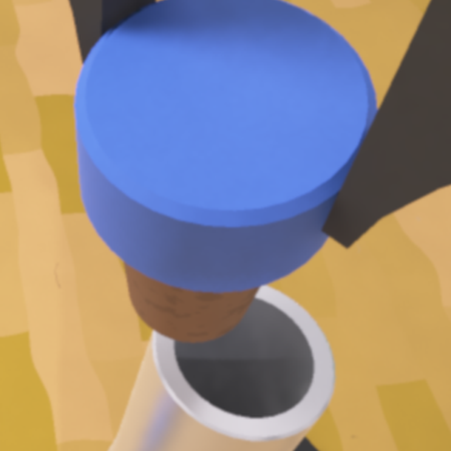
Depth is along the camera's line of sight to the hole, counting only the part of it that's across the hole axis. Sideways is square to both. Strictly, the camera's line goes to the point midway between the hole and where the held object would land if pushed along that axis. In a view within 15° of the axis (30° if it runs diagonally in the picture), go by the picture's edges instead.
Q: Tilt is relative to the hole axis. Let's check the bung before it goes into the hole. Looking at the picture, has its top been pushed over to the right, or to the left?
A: Left
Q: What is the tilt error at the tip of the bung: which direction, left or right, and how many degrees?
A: Right, 4°
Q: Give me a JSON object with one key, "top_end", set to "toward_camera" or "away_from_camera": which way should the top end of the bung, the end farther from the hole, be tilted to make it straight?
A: {"top_end": "away_from_camera"}
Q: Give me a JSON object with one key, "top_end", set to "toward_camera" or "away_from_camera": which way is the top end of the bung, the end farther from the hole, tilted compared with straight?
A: {"top_end": "toward_camera"}
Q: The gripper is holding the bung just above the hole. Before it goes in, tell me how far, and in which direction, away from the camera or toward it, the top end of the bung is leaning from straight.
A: 9 degrees, toward the camera
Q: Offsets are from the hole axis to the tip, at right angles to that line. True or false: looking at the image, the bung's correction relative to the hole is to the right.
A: True
